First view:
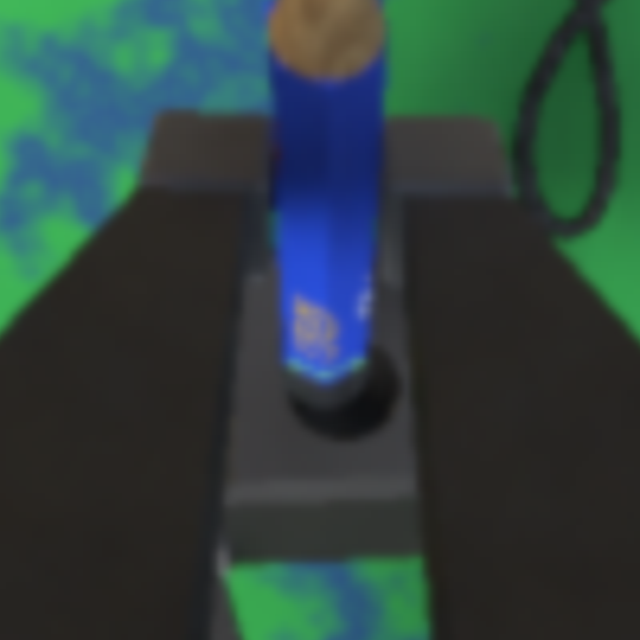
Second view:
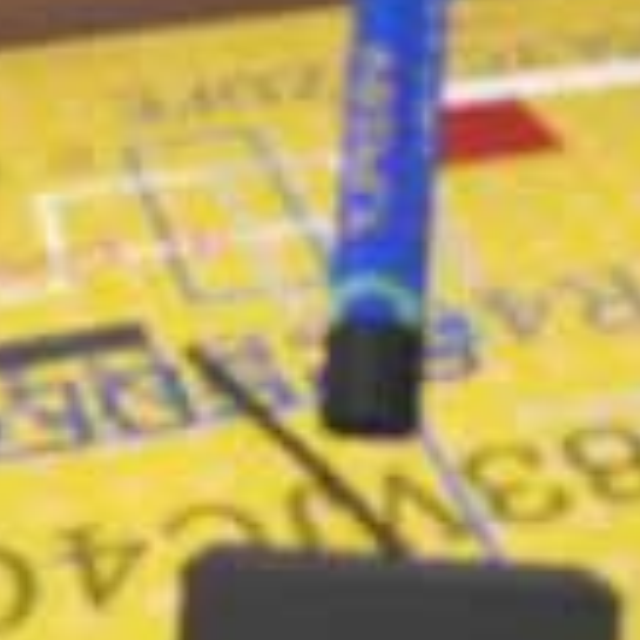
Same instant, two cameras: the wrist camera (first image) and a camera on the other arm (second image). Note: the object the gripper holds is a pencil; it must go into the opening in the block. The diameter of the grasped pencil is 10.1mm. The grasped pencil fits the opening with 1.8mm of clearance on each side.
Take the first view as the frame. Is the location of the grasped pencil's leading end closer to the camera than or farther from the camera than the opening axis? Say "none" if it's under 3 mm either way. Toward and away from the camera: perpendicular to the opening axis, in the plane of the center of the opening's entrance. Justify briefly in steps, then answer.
The first view: leading end at (324, 368), opening at (344, 385)
The second view: leading end at (368, 438), opening at (387, 556)
Let g be the gap along the axis, d the offset away from the first view's camera, and s the offset to the right in the first view
s ≈ -2.4 mm
In the first view it looks 1.9 mm out along the axis: 0.27 g + 0.96 d + 0.02 s = 1.9
In the second view it looks 11.2 mm out along the axis: 1.0 g - 0.03 d + 0.01 s = 11.2
Solving: g = 11.2 mm, d = -1.1 mm
=> none

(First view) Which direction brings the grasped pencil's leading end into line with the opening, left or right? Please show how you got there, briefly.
Leading end at (324, 368), opening at (344, 385)
Gap along the axis ≈ 11.2 mm
Pushed straight in, it lands at (324, 393)
Its miss has a component of 19.7 px left
Scale that way ≈ 8.21 px/mm
Offset = 19.7 / 8.21 = 2.4 mm
=> Right

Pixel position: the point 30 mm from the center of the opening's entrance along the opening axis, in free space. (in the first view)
(347, 312)

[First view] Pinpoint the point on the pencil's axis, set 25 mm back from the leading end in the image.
(324, 304)

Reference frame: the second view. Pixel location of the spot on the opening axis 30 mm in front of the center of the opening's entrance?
(409, 249)

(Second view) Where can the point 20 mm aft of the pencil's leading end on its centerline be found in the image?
(383, 234)

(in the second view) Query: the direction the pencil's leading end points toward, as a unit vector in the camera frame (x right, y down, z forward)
[-0.06, 0.98, -0.19]

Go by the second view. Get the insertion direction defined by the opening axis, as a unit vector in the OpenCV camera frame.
[-0.06, 0.98, -0.19]

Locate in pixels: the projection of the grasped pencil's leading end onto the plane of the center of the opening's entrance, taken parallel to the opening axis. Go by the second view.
(359, 554)
